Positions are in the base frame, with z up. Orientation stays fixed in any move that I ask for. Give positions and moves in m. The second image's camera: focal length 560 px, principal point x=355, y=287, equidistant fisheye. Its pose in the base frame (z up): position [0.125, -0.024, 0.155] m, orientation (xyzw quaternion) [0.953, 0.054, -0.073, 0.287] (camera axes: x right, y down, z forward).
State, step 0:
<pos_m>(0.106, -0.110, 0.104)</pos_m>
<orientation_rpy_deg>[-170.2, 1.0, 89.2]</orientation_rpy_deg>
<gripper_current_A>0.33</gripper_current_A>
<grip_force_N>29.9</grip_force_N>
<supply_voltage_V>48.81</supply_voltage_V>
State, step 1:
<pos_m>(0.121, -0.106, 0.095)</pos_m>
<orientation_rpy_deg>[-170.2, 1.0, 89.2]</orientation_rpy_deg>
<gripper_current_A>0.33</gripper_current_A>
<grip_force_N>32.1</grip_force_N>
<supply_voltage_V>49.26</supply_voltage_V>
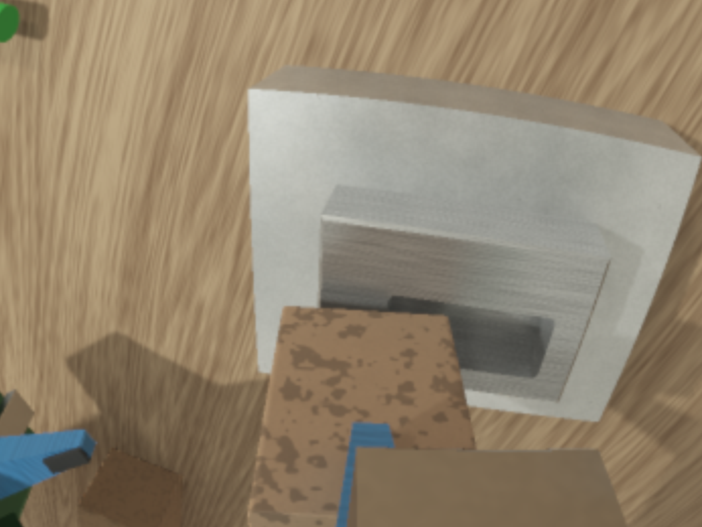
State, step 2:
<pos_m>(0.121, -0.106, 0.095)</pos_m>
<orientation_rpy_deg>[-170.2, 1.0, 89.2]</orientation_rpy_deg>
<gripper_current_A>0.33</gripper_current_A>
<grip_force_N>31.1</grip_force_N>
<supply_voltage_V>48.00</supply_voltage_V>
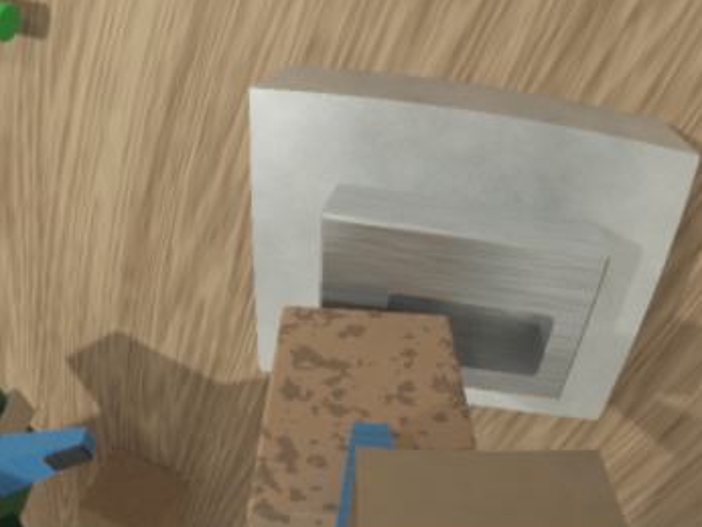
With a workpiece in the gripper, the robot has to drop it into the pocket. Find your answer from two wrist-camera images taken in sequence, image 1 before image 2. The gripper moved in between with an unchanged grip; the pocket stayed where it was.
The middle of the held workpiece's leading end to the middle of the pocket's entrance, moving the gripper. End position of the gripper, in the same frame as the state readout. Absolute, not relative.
(0.145, -0.104, 0.090)

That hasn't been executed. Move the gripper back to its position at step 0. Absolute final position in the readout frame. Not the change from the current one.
(0.106, -0.110, 0.104)
